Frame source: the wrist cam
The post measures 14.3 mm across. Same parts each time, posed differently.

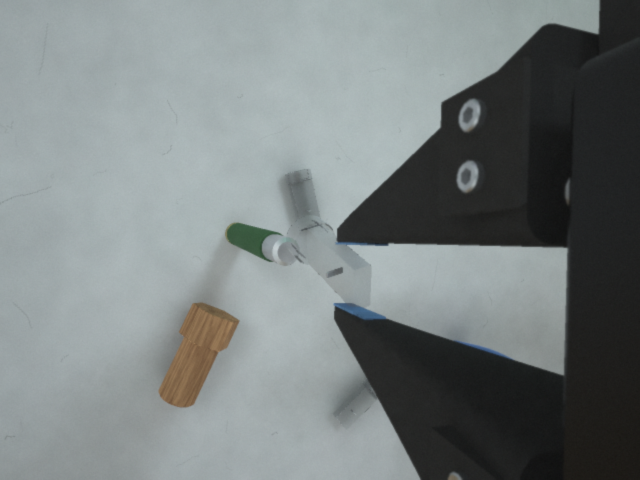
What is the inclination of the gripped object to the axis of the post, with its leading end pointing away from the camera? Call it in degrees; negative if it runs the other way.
-11
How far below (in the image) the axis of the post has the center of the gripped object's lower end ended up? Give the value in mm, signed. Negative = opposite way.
-9.6

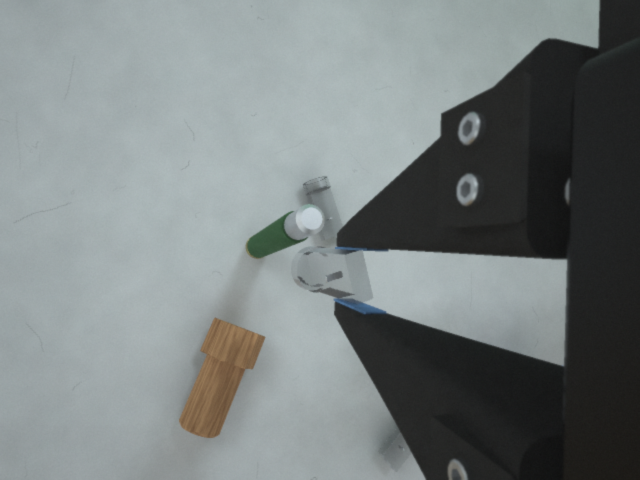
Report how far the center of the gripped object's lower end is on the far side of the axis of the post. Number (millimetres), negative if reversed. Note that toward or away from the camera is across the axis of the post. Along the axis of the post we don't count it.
-8.9
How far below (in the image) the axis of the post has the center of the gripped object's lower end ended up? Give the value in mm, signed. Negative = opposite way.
21.1

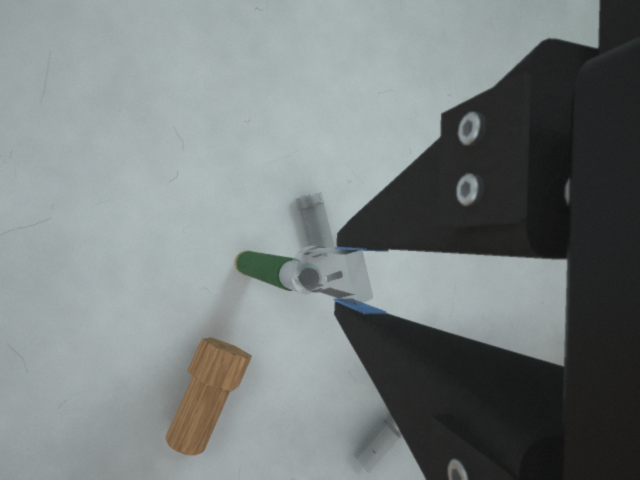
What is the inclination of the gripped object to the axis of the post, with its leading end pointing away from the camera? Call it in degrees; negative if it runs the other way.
2
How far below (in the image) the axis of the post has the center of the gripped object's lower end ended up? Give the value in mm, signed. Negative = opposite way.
-5.0

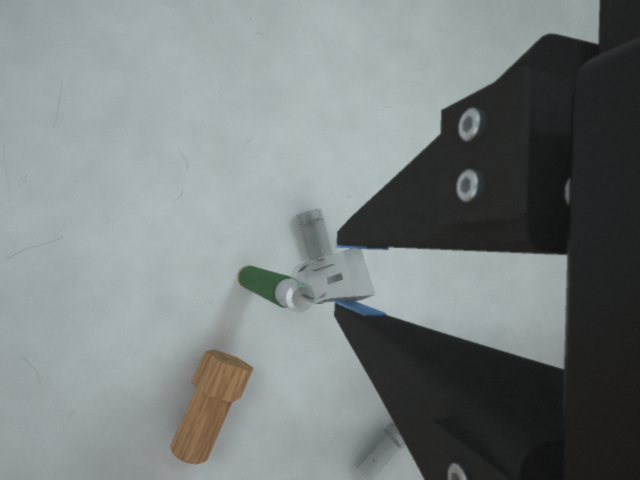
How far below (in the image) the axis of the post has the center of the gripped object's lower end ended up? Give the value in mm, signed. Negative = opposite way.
-8.3

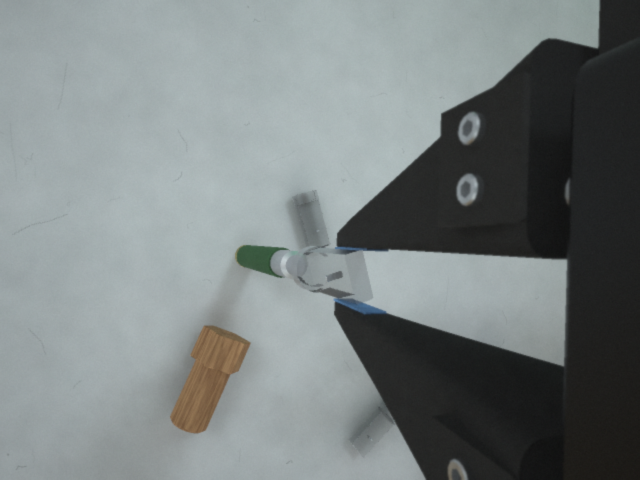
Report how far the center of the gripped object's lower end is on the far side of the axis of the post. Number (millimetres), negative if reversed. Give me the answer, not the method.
0.0
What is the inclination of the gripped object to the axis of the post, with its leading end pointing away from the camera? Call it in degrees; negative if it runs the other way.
0
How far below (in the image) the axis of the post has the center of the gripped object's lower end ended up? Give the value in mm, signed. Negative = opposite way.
0.0

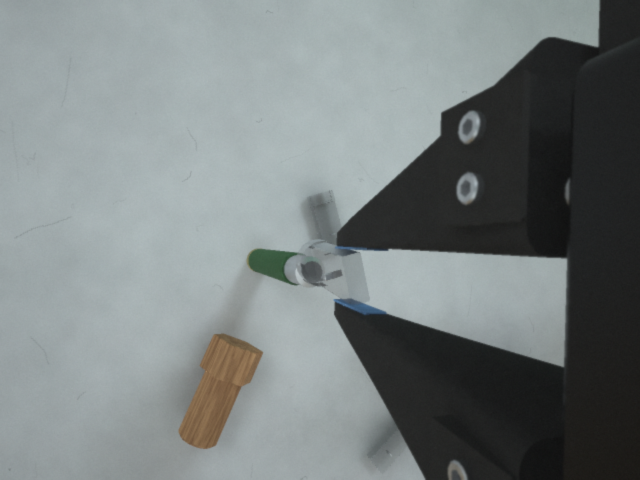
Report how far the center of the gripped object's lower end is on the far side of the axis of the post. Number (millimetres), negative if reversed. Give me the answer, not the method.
0.3
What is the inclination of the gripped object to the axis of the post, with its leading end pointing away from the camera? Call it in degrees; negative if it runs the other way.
2
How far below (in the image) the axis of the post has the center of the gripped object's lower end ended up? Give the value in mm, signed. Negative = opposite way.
-5.3

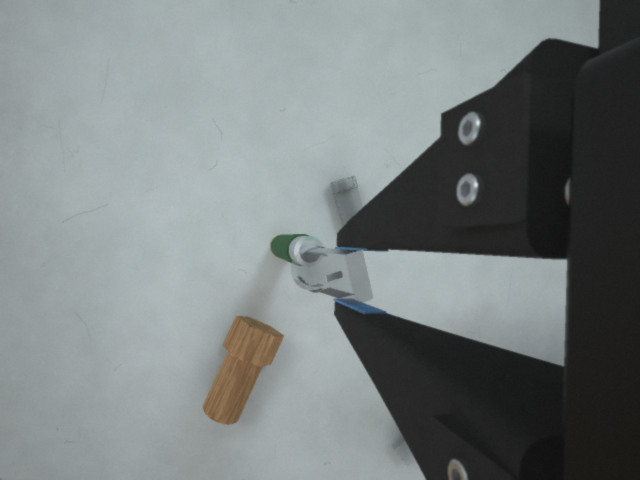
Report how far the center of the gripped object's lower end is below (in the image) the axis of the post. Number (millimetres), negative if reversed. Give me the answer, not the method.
7.3
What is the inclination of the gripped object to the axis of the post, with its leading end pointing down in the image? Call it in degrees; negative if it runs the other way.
0
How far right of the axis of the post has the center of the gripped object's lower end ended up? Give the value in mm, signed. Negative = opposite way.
-0.2
